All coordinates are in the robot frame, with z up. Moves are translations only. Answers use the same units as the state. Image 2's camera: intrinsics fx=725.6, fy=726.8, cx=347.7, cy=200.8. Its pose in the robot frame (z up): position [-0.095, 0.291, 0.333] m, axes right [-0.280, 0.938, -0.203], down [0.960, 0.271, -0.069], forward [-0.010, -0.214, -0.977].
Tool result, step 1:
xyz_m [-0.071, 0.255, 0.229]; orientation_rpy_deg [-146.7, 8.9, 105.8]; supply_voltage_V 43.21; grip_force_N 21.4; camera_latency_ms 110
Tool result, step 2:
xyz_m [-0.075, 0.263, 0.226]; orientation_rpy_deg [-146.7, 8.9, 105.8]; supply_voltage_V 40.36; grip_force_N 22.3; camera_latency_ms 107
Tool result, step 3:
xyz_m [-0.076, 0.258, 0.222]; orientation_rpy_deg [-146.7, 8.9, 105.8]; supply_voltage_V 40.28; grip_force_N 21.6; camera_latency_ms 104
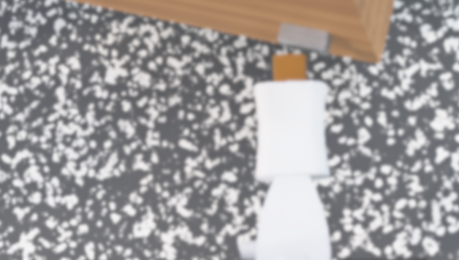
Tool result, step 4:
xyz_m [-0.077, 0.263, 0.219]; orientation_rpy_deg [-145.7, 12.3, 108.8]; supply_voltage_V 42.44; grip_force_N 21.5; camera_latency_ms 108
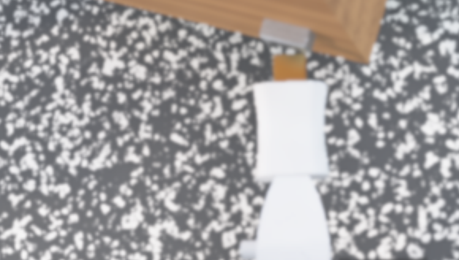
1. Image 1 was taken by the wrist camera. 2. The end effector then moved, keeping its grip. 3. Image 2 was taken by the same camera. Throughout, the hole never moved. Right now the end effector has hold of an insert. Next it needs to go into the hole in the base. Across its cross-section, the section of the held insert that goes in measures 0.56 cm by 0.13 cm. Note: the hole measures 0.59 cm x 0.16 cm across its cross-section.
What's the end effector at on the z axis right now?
0.219 m
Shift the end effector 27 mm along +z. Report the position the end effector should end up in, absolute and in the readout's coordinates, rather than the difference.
[-0.077, 0.263, 0.246]
